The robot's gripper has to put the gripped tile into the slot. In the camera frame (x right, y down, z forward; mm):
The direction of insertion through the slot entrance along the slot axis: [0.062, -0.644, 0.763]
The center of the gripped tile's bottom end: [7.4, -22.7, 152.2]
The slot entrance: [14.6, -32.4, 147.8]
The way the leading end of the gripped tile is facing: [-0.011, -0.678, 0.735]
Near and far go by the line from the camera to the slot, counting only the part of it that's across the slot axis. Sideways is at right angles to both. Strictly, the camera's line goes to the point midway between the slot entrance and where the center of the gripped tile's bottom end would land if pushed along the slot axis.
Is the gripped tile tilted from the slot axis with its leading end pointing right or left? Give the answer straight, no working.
Left
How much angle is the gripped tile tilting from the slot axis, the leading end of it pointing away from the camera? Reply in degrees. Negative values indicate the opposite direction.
-3
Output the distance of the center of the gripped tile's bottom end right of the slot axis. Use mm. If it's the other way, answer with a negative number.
-7
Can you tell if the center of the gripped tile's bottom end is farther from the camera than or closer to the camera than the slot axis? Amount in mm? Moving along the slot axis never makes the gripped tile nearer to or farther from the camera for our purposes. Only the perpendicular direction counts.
Farther, 10 mm
